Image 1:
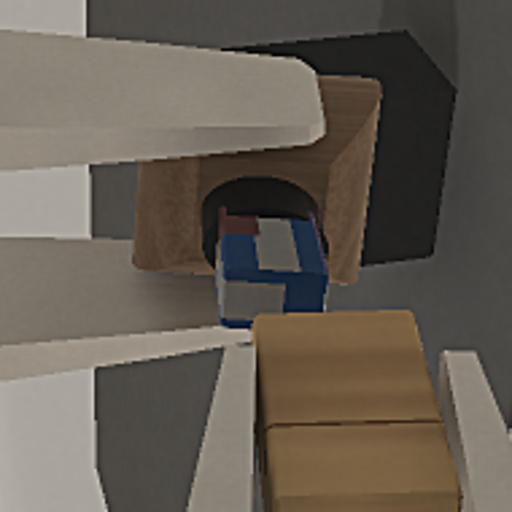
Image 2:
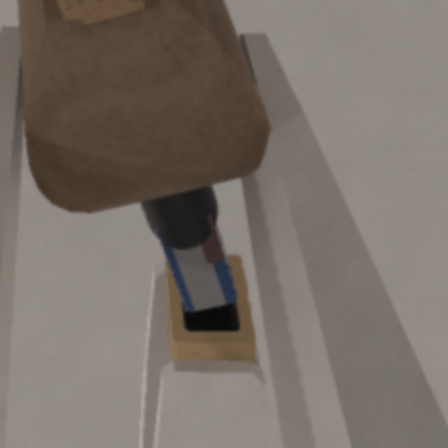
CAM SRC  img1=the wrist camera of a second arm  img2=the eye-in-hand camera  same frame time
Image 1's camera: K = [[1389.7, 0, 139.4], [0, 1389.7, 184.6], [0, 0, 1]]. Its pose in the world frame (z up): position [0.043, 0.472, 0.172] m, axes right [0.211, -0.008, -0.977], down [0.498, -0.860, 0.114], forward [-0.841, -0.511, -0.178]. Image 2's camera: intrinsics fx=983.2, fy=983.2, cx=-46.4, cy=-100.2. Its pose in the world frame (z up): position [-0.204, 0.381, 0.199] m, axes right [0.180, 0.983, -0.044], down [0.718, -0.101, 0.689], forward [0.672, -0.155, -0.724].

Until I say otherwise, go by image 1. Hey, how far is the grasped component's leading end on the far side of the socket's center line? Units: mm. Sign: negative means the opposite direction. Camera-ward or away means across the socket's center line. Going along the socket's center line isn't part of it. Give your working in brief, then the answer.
Image 1: tip at [274, 300], socket at [331, 359]
Image 2: tip at [205, 275], socket at [208, 297]
Let g be the gap along the axis, d the offset away from image 1's camera, and s the offset to the right in image 1
s ≈ -4.6 mm
In image 1 it looks 6.8 mm out along the axis: 0.64 g - 0.77 d - 0.02 s = 6.8
In image 2 it looks -0.4 mm across the axis (right is positive): -1.0 d + 0.06 s = -0.4
Solving: g = 10.6 mm, d = 0.1 mm
So: +0.1

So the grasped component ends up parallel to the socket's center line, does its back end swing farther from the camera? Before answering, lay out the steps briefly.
Tip at [274, 300]
30 mm back along its center line: [257, 198]
If it were straight, that would be at [253, 151]
The difference has a component of 44.2 px farther from the camera
At about 6.95 px/mm, that's 44.2 / 6.95 = 6.4 mm
Its back end leans asin(6.4 / 30) = 12° that way, so its tip points closer to the camera
So: No

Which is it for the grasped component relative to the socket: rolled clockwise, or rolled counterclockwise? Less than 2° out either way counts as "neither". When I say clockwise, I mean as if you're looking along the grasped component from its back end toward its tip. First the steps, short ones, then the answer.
Across its tip, its midline runs from [224, 297] to [324, 304]
Matched to the socket, that would run from [224, 302] to [324, 299]
So it's rolled about 5° counterclockwise
So: Counterclockwise

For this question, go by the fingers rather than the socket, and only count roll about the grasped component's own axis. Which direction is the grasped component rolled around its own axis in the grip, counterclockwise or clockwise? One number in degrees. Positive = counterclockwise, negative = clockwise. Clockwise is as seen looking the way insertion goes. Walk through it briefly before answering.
Across its tip, its midline runs from [224, 297] to [324, 304]
Square in the fingers, that would run from [224, 301] to [324, 299]
So it's rolled about 5° counterclockwise
So: +5
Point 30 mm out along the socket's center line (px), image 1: [300, 191]
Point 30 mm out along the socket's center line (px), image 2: [206, 151]
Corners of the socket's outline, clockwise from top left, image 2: [179, 265], [229, 265], [239, 330], [186, 330]
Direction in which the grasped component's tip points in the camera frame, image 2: [0.34, 0.82, 0.45]
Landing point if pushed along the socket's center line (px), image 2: [205, 324]
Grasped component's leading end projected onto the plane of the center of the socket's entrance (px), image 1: [283, 367]

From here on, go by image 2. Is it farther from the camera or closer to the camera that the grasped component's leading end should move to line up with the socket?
Farther
